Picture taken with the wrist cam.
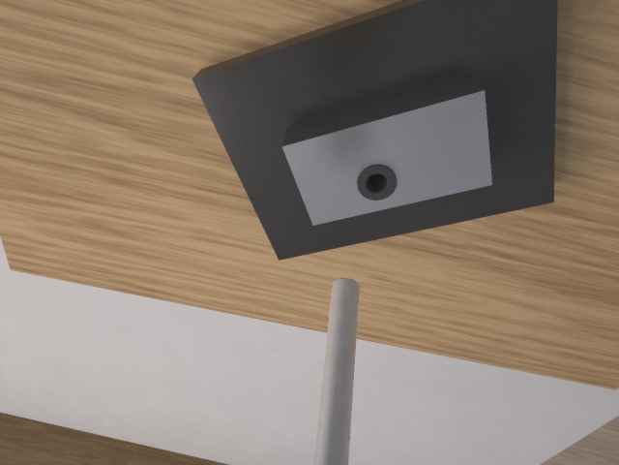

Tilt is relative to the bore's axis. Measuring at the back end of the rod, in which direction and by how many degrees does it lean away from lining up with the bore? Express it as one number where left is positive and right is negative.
+6.0°
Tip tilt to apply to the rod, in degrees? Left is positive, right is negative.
+6.0°
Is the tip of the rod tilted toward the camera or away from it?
toward
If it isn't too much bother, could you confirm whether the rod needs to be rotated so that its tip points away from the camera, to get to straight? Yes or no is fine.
Yes
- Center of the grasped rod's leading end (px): (346, 283)
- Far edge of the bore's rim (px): (377, 192)
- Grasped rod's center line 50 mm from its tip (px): (333, 434)
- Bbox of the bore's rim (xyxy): [366, 174, 387, 192]
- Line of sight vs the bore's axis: 30.8°
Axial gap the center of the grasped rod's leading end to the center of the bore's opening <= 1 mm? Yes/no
No
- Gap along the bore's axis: 69.5 mm
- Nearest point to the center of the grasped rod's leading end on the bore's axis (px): (389, 282)
